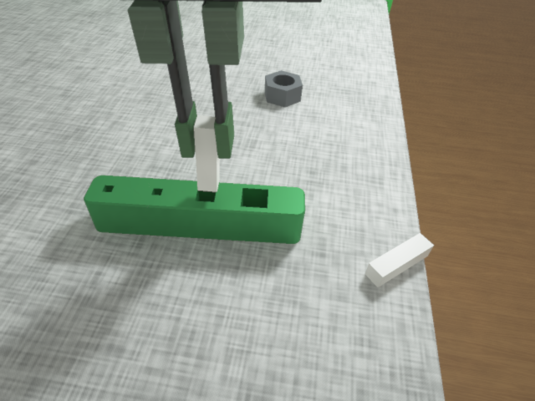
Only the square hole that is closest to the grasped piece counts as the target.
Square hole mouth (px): x=206, y=194
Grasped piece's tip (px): x=208, y=184
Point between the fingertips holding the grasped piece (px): x=208, y=145
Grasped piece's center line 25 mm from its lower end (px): x=207, y=156
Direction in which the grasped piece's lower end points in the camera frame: [-0.09, 0.70, 0.71]
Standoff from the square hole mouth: 10.5 mm
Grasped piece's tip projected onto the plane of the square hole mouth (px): x=209, y=195
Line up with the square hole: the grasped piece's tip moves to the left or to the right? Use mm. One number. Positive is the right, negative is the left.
-2.6
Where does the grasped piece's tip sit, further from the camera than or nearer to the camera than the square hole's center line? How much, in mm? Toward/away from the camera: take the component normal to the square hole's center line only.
0.6 mm nearer
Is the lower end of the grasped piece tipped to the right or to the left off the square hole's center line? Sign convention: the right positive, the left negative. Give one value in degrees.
-2
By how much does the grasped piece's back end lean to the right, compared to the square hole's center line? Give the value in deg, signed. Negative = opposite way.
2
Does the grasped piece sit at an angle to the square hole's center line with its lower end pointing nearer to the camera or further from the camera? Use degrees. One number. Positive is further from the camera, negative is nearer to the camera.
0
